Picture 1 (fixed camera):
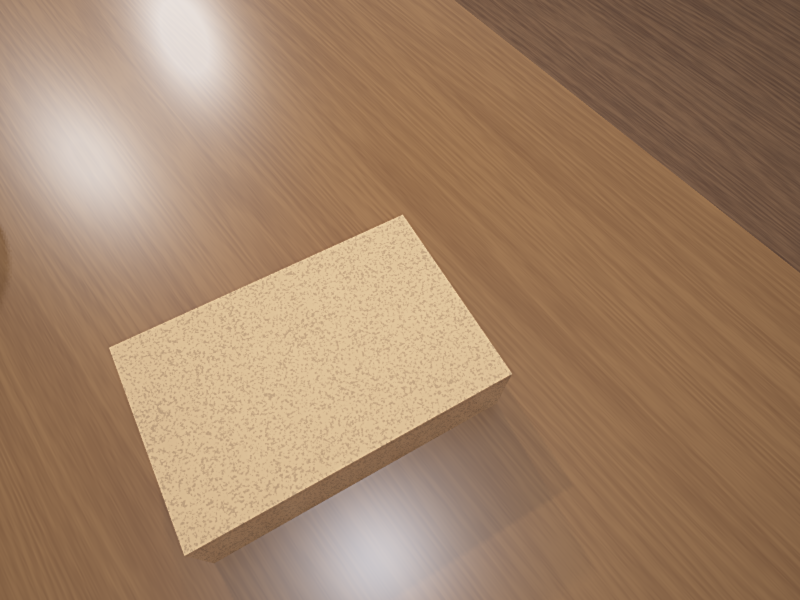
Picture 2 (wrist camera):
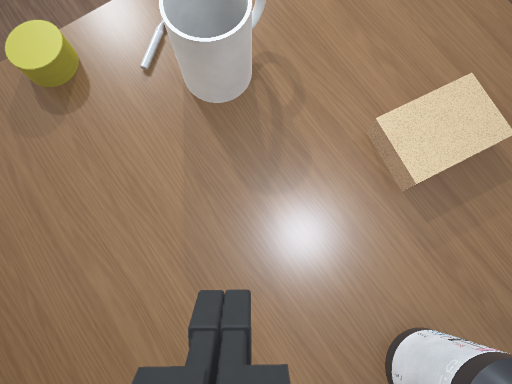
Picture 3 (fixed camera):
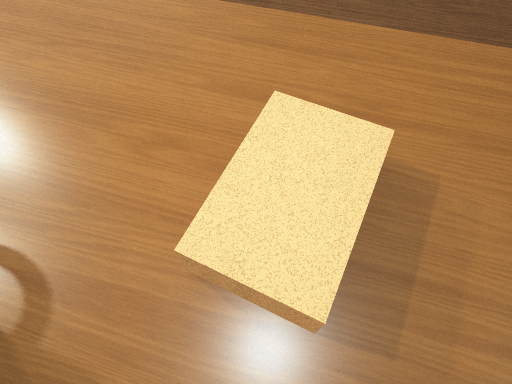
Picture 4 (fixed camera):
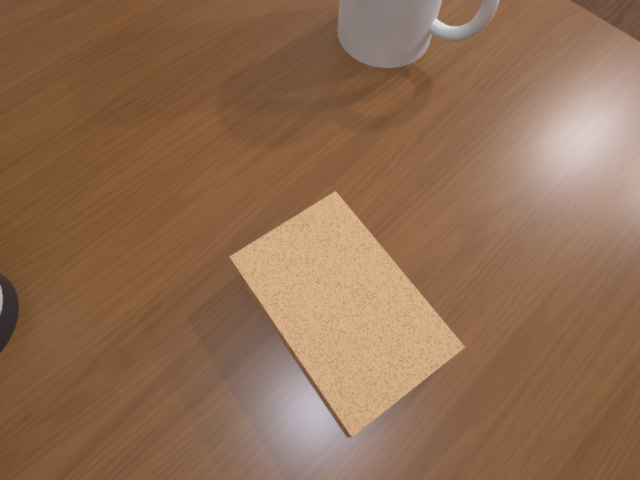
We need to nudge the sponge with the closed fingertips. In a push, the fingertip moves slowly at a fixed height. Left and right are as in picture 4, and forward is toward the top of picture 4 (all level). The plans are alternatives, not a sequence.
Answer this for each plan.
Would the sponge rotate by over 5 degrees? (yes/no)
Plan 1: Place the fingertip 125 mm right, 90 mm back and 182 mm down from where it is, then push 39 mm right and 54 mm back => no
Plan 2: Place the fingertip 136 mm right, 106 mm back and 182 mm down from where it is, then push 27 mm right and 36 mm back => no
